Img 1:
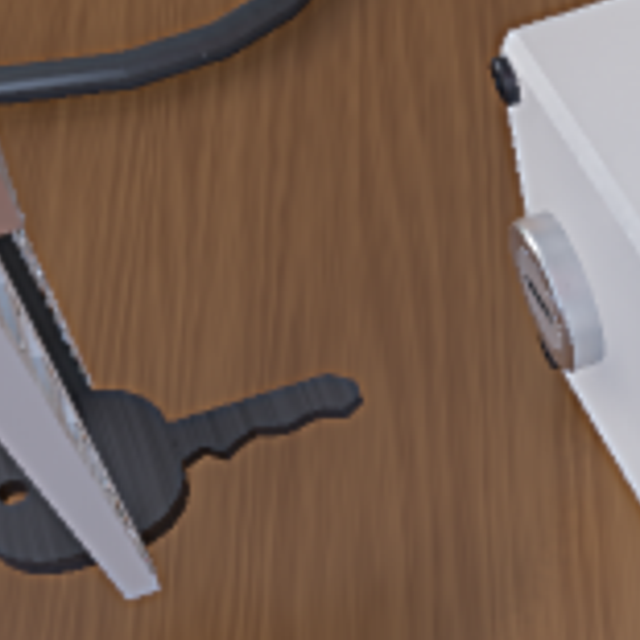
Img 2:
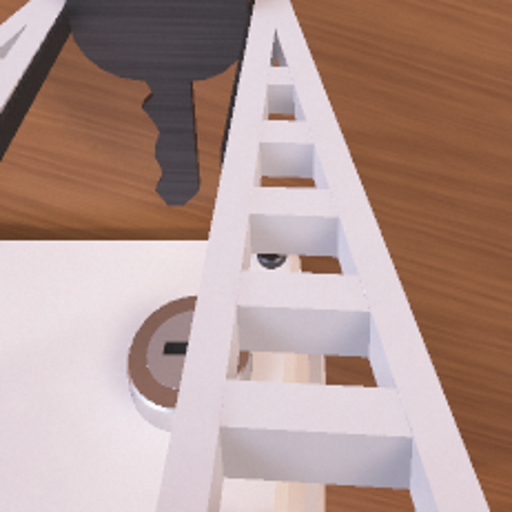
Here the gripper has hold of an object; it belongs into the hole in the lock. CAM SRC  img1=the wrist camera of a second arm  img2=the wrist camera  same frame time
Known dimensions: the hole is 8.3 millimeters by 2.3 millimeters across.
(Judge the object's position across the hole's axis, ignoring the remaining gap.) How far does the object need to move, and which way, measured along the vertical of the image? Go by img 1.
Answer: 3 mm toward the top

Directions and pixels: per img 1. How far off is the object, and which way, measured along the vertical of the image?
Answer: 3 mm toward the bottom

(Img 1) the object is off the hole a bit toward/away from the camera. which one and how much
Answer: away, 3 mm

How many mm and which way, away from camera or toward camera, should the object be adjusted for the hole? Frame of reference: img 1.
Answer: 3 mm toward the camera.

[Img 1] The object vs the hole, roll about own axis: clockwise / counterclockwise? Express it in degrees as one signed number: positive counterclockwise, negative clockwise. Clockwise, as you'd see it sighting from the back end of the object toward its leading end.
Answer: -0.2

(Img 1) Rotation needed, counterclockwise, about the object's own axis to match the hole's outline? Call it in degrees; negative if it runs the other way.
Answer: 0.2
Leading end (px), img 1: [359, 391]
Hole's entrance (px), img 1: [539, 299]
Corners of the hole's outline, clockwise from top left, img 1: [526, 273], [551, 313], [553, 326], [528, 286]
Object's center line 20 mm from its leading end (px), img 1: [211, 437]
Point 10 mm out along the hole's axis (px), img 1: [470, 325]
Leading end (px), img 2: [176, 201]
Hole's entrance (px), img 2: [188, 348]
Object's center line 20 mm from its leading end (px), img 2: [167, 99]
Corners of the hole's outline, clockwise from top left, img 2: [165, 341], [214, 341], [212, 355], [162, 354]
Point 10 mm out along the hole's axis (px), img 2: [181, 303]
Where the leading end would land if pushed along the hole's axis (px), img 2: [194, 322]
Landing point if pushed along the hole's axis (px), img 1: [543, 323]
